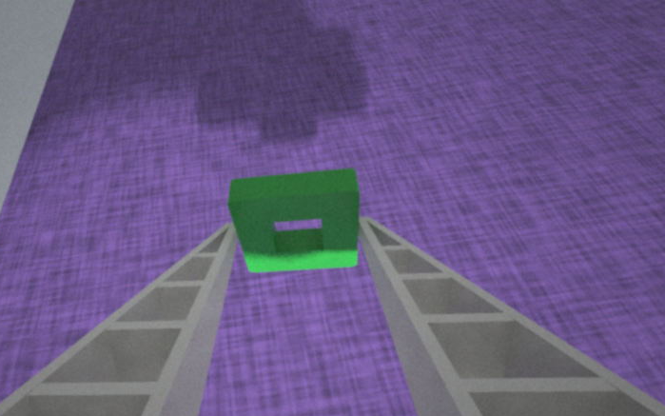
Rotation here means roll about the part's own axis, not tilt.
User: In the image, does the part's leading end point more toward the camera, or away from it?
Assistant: Away
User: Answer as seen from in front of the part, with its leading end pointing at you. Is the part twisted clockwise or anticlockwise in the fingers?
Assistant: Clockwise
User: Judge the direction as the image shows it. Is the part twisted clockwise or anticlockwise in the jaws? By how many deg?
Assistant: Anticlockwise, 4 deg
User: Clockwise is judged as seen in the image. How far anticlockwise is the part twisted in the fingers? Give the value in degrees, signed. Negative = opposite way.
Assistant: +4
